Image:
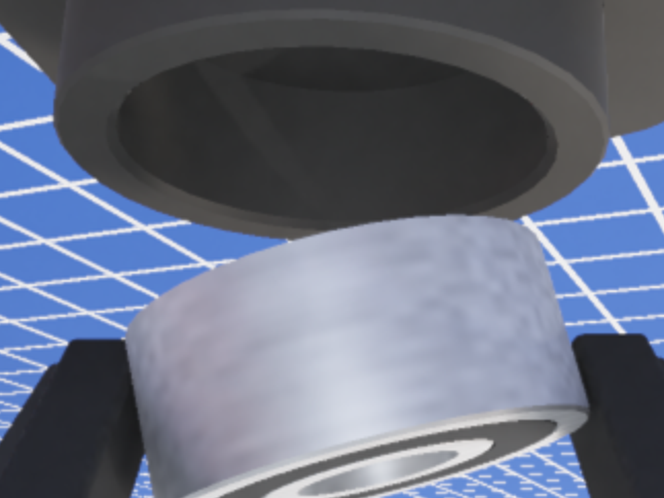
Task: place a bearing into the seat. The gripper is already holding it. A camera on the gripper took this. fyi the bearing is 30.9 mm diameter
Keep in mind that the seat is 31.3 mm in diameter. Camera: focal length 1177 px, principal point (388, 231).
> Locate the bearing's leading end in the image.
(336, 299)
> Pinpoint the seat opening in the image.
(333, 155)
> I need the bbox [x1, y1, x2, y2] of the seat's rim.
[115, 51, 547, 228]
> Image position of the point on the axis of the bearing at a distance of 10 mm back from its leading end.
(368, 432)
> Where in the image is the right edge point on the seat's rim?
(544, 163)
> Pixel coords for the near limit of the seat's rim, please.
(335, 52)
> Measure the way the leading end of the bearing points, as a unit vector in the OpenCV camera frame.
[-0.24, -0.92, 0.31]
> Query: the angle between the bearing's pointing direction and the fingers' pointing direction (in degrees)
51
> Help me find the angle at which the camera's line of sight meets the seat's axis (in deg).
66
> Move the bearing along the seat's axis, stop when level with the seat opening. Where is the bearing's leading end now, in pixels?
(341, 176)
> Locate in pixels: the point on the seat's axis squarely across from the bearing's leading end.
(328, 283)
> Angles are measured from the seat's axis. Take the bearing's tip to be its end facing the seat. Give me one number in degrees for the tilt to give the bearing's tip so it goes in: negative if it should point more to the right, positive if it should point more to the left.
-15°
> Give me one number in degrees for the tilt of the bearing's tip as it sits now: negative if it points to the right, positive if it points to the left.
+15°
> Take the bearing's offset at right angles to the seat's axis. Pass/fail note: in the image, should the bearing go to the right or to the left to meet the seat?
To the left
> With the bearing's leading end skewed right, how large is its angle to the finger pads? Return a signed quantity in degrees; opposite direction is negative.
-13
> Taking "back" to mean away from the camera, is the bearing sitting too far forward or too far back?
too far back
